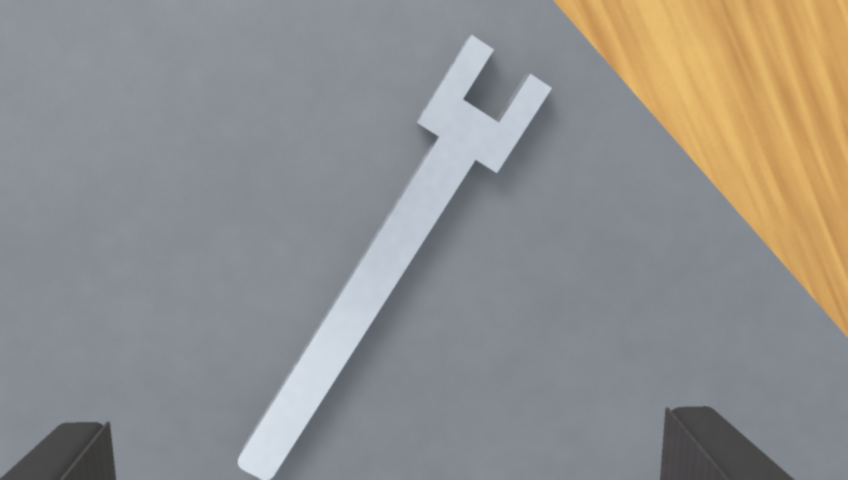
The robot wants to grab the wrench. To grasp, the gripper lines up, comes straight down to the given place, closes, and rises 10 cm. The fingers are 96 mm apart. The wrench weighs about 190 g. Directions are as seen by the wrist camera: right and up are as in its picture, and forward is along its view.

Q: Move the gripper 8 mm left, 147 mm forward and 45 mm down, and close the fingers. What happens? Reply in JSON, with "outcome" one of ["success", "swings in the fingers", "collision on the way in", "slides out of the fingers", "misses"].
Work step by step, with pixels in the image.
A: Open fingertips: (260, 466) and (513, 458)
Their height above the table: 3 mm
Way in: a finger hits the wrench at (256, 450).
Answer: {"outcome": "collision on the way in"}

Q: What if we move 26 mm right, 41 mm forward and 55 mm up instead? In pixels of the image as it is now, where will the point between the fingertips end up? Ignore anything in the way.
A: (512, 171)

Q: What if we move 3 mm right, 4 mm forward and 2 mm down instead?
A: (410, 467)

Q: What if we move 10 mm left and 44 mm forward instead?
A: (360, 406)
